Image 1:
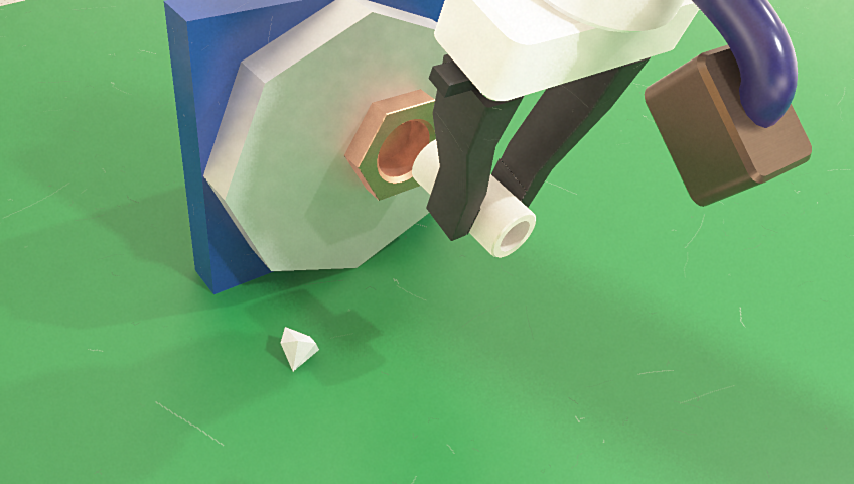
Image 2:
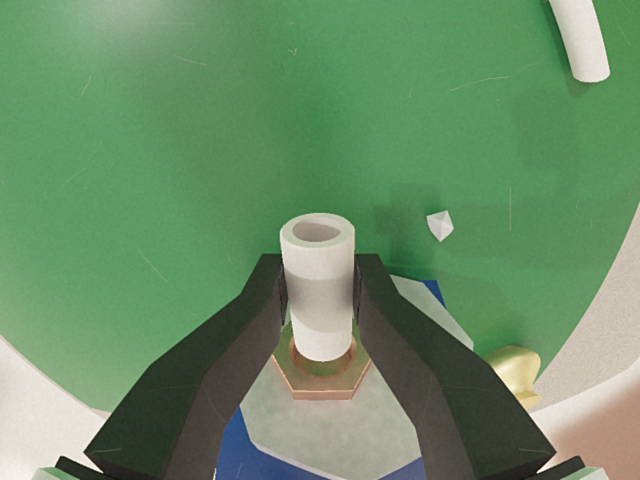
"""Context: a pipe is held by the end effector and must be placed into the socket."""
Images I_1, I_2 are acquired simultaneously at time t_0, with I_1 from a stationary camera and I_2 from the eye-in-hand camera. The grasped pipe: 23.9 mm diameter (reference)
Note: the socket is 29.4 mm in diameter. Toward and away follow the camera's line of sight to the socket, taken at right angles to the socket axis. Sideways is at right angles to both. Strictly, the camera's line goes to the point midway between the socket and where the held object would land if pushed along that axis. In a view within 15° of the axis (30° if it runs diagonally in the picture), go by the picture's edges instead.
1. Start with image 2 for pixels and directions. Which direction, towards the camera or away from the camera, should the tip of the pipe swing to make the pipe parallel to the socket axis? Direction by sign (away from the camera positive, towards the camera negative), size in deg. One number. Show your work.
If it were straight, the pipe would be seen about 33° from end-on
It's seen about 40° from end-on
Its back end leans 40 - 33 = 7° away from the camera, so its tip points towards the camera
Answer: 7

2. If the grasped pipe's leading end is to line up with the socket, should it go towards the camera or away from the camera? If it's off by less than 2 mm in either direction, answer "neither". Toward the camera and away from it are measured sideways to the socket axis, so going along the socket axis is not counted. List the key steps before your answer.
Image 2: tip at [323, 338], socket at [322, 348]
Image 1: tip at [433, 159], socket at [406, 151]
Let g be the gap along the axis, d the offset away from image 2's camera, and s the offset to the right in image 2
s ≈ 0.2 mm
In image 2 it looks 4.0 mm out along the axis: 0.51 g + 0.86 d = 4.0
In image 1 it looks 11.4 mm out along the axis: 0.76 g + 0.46 d - 0.46 s = 11.4
Solving: g = 19.2 mm, d = -6.7 mm
Answer: away

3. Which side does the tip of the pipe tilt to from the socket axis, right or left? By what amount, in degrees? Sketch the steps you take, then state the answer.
Tip at [323, 338]
50 mm back along its center line: [317, 237]
If it were straight, that would be at [322, 249]
The difference has a component of 5.1 px left
At about 3.17 px/mm, that's 5.1 / 3.17 = 1.6 mm
Its back end leans asin(1.6 / 50) = 2° that way, so its tip points right
Answer: 2 deg right

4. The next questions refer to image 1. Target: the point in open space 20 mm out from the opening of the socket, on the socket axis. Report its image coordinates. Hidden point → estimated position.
[433, 173]

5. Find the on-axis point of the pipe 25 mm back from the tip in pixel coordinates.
[470, 194]

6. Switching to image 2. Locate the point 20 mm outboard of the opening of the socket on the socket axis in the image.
[322, 324]

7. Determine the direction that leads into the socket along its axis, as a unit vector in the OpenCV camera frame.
[0.01, 0.79, 0.62]

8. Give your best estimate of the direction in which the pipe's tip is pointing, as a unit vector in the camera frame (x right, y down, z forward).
[0.04, 0.86, 0.51]

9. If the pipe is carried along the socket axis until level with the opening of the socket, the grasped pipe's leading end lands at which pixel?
[323, 360]

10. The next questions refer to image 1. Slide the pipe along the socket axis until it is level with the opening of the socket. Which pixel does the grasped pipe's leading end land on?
[407, 138]

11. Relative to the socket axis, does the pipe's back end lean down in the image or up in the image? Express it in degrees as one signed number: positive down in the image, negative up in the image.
4

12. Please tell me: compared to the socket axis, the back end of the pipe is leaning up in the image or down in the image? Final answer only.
down

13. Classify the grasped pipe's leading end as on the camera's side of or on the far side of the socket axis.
camera's side

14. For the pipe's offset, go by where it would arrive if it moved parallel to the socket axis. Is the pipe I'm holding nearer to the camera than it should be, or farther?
It's nearer than it should be.
